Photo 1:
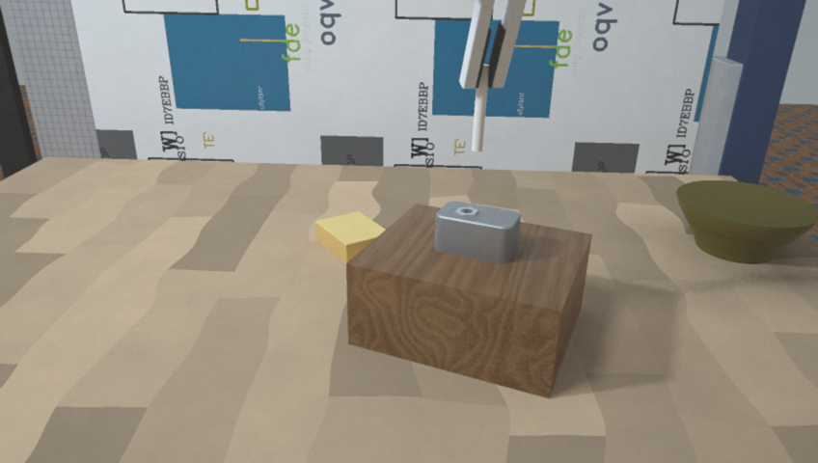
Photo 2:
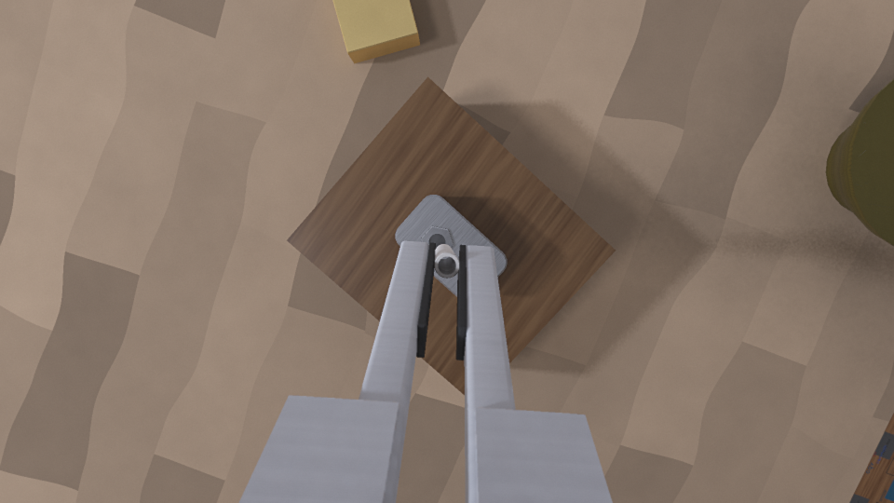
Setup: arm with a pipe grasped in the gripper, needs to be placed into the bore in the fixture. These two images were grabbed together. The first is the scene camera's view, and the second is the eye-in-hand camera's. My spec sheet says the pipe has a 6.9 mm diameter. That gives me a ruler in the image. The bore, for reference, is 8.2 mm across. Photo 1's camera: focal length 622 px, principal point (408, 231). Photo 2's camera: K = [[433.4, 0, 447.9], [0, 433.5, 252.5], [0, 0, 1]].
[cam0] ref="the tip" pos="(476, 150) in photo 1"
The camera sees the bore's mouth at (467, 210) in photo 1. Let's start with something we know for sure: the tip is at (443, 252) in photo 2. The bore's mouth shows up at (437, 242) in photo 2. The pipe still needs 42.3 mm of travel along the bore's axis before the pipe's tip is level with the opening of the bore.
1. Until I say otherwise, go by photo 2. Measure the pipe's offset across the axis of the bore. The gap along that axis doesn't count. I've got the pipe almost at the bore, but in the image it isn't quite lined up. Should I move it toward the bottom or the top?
top
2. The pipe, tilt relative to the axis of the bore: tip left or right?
left
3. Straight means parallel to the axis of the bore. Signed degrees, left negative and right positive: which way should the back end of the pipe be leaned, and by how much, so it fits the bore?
-1.7°
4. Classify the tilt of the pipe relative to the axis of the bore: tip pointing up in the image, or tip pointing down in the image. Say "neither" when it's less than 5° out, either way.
neither
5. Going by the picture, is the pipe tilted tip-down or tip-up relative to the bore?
tip-down
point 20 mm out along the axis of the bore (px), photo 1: (468, 182)
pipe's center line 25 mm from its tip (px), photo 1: (480, 111)
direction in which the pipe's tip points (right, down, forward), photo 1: [-0.04, 0.93, 0.38]
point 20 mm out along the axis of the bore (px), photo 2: (435, 245)
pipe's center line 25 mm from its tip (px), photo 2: (445, 257)
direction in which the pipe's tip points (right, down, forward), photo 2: [-0.03, -0.06, 1.00]
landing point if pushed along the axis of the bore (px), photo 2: (445, 244)
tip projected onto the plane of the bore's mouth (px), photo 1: (473, 211)
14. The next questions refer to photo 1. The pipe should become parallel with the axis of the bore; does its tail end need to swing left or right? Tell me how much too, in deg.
0.9° left
